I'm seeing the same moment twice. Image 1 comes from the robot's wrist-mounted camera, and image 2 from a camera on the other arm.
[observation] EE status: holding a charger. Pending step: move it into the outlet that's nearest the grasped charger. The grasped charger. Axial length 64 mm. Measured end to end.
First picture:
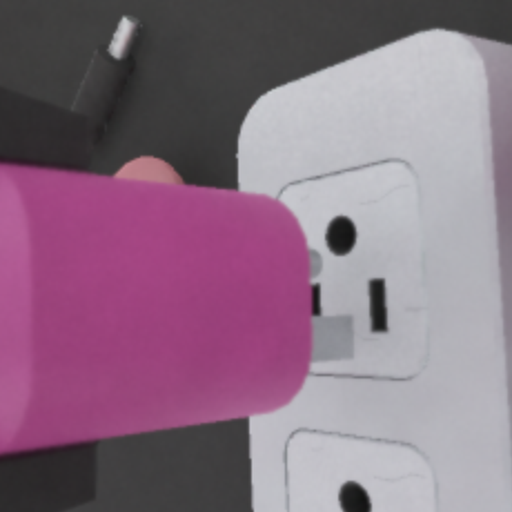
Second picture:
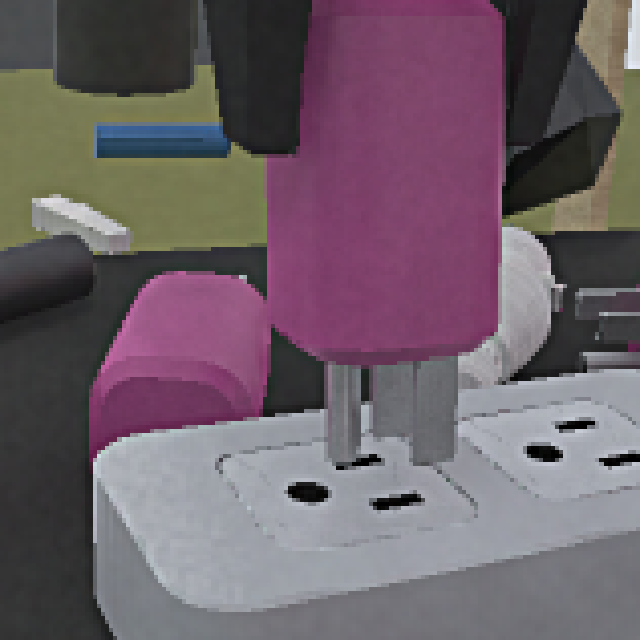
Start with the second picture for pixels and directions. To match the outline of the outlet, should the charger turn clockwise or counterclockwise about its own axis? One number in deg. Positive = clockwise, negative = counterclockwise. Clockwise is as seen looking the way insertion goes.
-1
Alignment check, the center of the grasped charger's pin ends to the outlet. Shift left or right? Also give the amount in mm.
4.4 mm left
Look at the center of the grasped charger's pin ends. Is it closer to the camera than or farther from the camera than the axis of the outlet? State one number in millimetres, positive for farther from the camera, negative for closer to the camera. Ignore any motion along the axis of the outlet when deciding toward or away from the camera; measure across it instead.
0.9
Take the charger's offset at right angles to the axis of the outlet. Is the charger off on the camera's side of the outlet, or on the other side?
the other side
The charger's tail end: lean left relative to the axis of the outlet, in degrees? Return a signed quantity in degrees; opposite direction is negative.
4
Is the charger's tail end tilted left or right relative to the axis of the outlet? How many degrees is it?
4° left
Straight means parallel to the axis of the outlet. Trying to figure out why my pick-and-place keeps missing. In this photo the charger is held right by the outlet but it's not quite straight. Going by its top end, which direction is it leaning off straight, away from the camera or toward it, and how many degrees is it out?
Away from the camera, 8°
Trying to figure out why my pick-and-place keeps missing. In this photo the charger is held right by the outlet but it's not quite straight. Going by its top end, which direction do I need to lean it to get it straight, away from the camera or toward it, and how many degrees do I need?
Toward the camera, 8°
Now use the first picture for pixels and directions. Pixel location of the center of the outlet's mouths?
(342, 273)
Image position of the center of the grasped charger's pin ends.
(312, 302)
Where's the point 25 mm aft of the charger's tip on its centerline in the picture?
(197, 304)
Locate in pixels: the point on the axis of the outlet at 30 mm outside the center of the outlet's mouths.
(185, 273)
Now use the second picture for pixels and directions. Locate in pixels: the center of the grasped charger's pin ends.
(379, 454)
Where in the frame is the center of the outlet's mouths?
(345, 486)
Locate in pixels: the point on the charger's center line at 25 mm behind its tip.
(382, 282)
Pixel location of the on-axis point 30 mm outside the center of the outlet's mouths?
(362, 290)
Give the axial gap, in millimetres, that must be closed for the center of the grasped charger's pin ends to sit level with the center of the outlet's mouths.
5.3 mm
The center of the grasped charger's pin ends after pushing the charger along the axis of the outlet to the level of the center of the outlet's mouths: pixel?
(376, 486)
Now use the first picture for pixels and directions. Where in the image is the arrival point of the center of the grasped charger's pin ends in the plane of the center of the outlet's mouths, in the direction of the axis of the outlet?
(337, 301)
